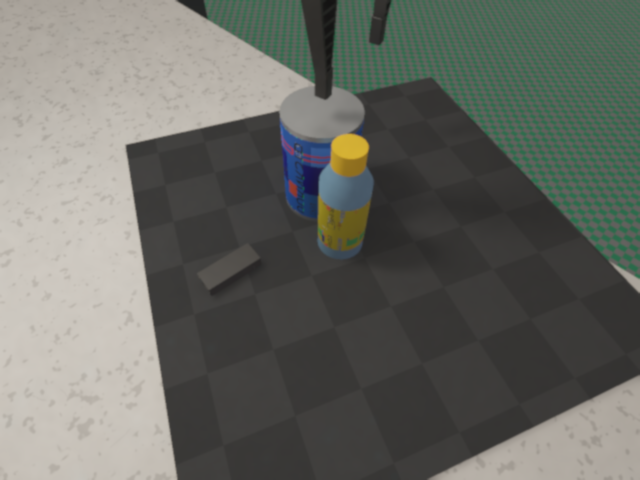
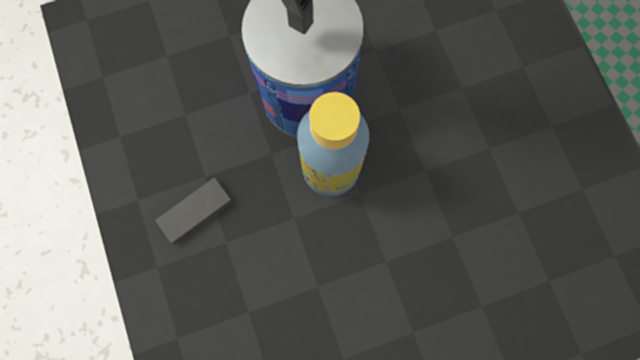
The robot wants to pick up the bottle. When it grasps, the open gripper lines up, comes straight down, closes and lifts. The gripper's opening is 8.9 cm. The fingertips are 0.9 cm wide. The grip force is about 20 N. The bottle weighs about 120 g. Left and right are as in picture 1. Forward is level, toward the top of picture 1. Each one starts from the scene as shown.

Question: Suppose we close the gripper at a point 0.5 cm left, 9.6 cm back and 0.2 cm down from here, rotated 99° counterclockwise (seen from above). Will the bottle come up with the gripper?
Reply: No

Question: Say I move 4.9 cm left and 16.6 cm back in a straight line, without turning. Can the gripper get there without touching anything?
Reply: Yes

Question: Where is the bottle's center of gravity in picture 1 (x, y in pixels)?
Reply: (343, 206)
